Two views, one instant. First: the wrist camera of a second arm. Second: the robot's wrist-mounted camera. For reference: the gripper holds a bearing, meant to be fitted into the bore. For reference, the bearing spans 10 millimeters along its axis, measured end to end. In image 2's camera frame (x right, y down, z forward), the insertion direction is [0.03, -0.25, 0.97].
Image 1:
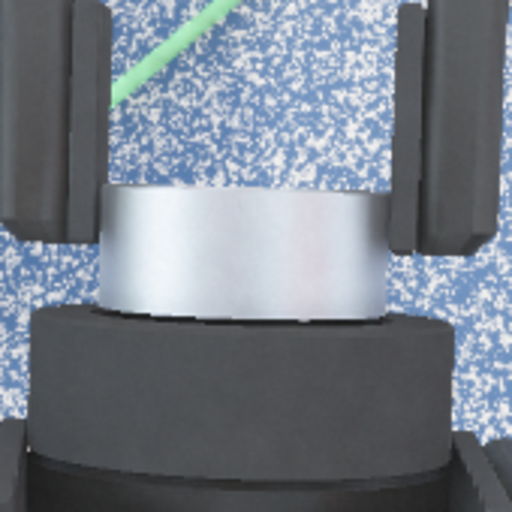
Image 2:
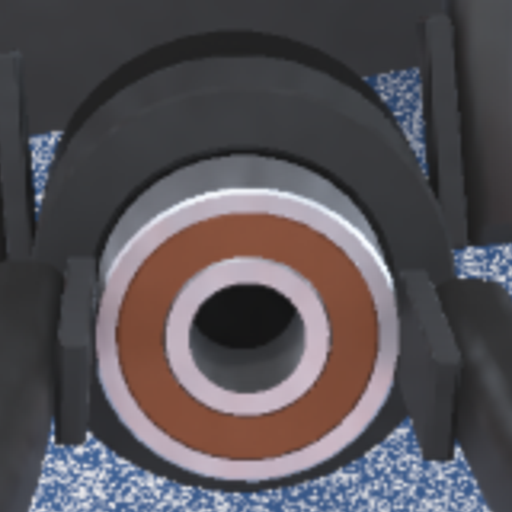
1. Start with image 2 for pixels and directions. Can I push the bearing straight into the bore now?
Yes. It's lined up and straight, so slide it straight in.
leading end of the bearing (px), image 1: (241, 309)
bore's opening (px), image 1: (241, 315)
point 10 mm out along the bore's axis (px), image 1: (245, 196)
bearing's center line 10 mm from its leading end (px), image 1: (245, 190)
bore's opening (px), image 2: (241, 295)
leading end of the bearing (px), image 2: (242, 297)
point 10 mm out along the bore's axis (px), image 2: (246, 335)
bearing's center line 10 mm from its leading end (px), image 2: (247, 337)
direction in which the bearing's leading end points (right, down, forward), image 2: [0.03, -0.25, 0.97]
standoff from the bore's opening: 0.5 mm
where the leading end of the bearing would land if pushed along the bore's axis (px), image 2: (241, 295)
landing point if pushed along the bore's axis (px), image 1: (241, 315)

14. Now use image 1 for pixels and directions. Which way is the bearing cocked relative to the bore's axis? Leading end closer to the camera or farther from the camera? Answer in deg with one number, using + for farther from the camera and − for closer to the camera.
0
